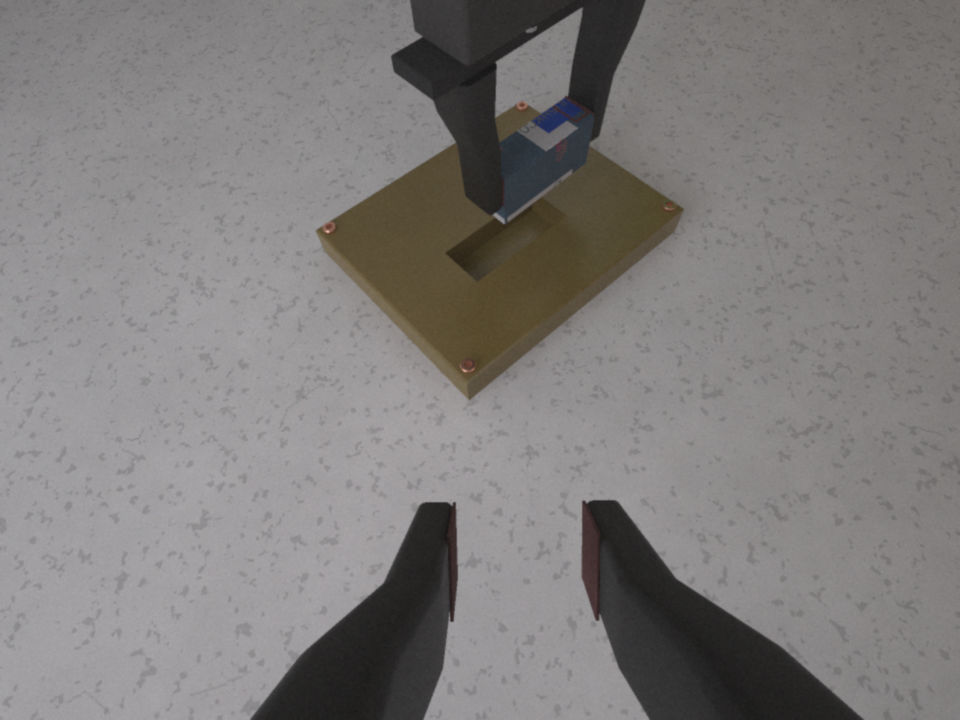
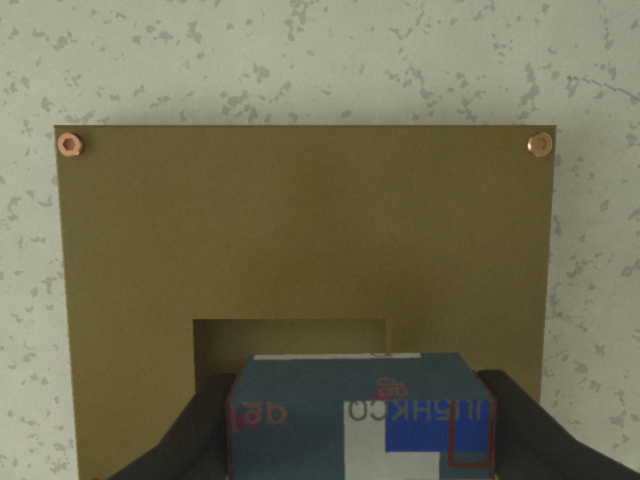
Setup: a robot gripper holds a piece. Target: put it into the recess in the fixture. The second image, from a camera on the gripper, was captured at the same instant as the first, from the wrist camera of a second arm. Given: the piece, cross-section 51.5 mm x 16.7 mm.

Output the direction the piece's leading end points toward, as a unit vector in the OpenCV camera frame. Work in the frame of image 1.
[0.04, 0.45, 0.89]
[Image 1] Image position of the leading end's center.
(533, 183)
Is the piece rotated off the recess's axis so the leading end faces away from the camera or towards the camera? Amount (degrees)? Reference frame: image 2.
towards, 1 degree
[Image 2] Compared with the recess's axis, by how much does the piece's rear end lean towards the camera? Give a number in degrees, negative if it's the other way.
-1
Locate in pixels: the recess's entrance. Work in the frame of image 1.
(506, 234)
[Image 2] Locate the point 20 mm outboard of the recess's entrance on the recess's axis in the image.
(288, 385)
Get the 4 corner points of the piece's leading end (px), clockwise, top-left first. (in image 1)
(478, 203), (559, 145), (586, 163), (504, 224)
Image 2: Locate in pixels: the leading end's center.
(353, 385)
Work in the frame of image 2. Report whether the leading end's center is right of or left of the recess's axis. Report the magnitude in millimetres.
right, 16 mm
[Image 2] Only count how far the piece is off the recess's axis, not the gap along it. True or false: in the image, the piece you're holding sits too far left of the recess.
False
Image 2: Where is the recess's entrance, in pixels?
(292, 356)
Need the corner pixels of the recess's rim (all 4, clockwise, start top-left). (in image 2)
(192, 319), (392, 318), (391, 393), (195, 394)
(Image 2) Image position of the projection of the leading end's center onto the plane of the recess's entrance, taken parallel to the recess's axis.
(348, 355)
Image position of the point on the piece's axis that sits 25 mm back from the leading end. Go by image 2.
(360, 441)
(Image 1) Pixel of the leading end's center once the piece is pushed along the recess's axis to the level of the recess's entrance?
(530, 216)
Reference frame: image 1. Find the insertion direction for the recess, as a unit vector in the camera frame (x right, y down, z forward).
[0.04, 0.47, 0.88]
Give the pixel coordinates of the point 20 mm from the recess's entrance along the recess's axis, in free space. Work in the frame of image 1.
(507, 202)
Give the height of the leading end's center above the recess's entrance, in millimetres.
21 mm
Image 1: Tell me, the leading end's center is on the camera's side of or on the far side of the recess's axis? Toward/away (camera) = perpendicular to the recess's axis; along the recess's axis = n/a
far side
